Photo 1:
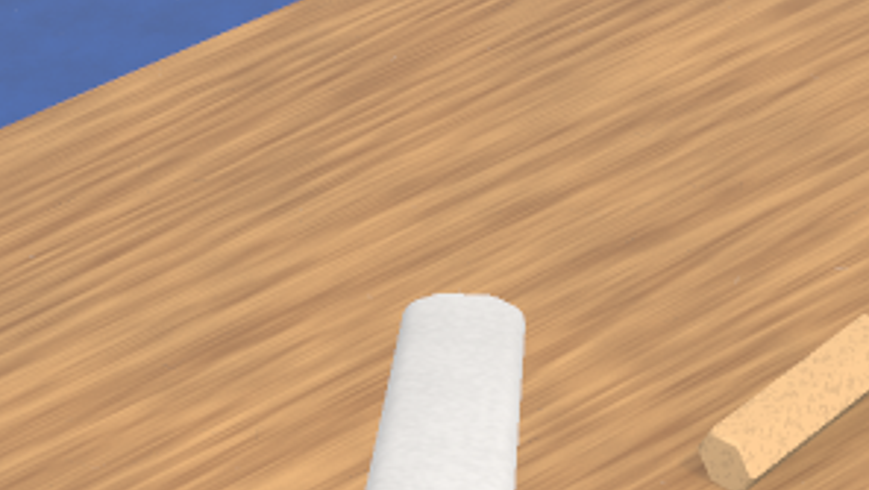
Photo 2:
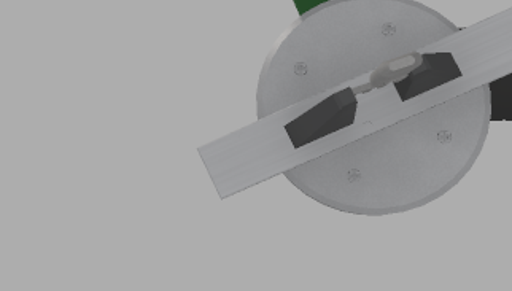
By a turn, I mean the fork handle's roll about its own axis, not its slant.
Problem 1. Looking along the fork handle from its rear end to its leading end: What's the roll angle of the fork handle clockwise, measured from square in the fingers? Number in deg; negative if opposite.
-5
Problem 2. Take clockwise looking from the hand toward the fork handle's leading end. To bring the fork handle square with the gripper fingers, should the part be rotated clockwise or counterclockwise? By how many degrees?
clockwise, 5°
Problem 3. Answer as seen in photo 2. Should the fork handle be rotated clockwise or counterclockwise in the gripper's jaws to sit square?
counterclockwise
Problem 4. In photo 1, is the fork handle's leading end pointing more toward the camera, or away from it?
away
